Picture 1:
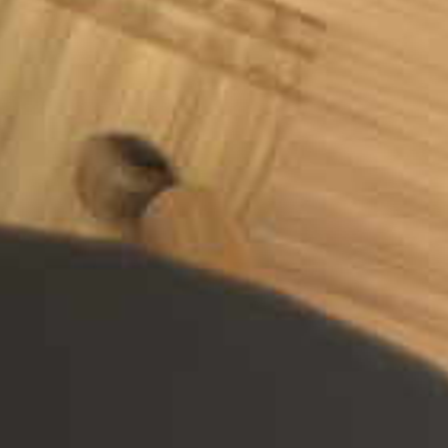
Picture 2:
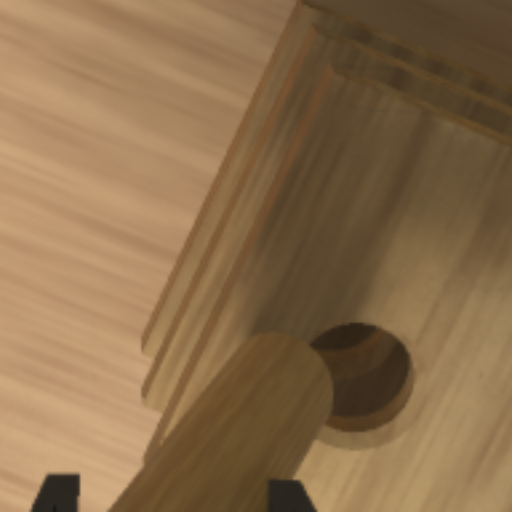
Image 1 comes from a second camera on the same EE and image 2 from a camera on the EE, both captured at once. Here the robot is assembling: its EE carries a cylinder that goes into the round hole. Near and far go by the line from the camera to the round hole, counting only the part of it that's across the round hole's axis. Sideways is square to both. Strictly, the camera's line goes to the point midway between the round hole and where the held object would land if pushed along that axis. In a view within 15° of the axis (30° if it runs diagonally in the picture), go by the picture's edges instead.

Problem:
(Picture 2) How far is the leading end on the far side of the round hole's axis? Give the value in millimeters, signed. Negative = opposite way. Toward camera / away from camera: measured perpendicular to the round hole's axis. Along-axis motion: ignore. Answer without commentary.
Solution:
-4.6

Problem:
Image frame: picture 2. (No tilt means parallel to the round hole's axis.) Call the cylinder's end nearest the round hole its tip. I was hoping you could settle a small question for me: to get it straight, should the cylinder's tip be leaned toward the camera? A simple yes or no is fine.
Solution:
Yes

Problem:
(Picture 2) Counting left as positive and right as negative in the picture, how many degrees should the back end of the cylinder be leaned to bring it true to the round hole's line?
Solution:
-18°

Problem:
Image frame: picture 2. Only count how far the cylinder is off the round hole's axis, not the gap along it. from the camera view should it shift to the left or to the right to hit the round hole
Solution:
to the right

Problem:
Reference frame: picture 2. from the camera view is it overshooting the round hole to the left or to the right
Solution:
to the left

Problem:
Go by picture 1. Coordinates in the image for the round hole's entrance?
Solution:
[121, 187]

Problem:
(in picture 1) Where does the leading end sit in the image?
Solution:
[187, 225]

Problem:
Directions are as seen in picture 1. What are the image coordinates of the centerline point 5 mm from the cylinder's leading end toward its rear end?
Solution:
[195, 246]

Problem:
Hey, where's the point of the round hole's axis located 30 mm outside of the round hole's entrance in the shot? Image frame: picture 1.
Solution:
[62, 300]

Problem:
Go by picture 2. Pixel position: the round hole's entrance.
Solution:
[357, 384]

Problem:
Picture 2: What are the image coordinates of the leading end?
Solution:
[278, 386]

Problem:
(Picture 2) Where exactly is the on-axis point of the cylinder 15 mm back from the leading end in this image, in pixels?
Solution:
[238, 446]

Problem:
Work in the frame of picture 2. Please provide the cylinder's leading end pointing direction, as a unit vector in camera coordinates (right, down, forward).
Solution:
[0.34, -0.05, 0.94]

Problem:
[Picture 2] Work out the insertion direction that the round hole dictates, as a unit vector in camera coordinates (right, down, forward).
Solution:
[0.00, -0.17, 0.99]

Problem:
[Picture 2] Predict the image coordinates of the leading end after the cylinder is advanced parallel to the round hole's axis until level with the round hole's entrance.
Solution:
[274, 362]

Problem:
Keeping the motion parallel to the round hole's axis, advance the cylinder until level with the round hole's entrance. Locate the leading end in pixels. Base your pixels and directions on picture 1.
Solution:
[194, 207]
